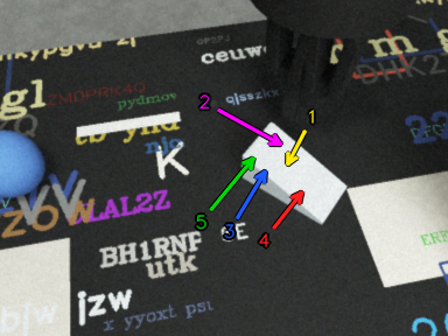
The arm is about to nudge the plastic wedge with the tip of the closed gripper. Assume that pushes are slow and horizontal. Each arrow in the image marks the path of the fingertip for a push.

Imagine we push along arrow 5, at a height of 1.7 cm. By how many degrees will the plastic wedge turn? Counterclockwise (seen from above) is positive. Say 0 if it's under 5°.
-21
